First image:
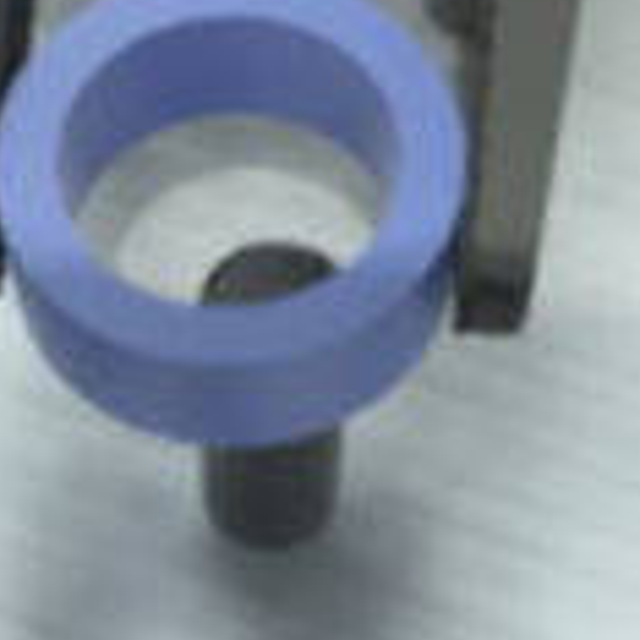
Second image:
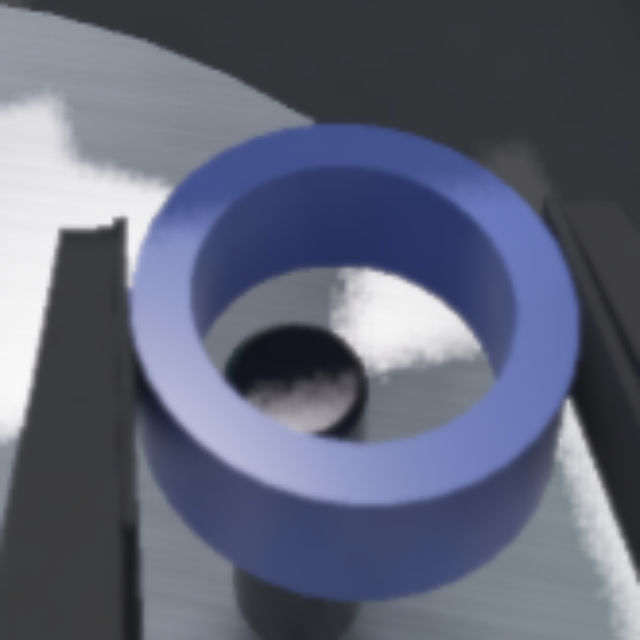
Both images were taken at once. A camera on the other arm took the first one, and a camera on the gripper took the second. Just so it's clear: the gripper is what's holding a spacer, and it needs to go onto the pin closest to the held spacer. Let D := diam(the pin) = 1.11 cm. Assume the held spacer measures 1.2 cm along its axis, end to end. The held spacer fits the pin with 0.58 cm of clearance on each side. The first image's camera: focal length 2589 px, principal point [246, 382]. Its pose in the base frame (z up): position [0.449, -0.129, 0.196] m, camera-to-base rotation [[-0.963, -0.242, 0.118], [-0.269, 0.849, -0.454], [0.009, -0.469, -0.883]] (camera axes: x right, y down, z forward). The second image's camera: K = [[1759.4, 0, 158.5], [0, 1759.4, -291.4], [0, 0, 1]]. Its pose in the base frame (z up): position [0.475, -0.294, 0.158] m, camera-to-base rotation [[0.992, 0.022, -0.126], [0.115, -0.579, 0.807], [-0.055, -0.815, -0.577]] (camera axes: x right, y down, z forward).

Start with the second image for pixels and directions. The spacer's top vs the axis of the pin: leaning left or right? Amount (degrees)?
2 degrees right
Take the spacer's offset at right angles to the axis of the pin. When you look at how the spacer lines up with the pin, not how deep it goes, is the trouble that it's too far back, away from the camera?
No
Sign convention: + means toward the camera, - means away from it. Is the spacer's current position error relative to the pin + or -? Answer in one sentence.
The error is +.
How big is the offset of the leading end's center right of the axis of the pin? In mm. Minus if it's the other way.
4
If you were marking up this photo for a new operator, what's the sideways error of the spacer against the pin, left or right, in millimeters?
Right, 4 mm
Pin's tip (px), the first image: [277, 302]
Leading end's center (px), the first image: [234, 250]
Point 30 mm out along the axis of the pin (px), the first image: [287, 49]
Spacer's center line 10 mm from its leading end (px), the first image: [229, 171]
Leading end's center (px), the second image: [344, 395]
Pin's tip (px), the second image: [294, 377]
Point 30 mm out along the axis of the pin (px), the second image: [290, 104]
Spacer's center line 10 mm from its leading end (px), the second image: [350, 310]
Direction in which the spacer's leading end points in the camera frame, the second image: [0.02, 0.82, 0.58]
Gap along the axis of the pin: 2 mm
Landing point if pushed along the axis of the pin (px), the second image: [344, 408]
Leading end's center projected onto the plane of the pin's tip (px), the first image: [234, 262]
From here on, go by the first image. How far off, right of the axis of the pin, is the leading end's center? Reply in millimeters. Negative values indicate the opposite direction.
-3
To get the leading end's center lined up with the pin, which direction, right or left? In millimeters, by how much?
3 mm right
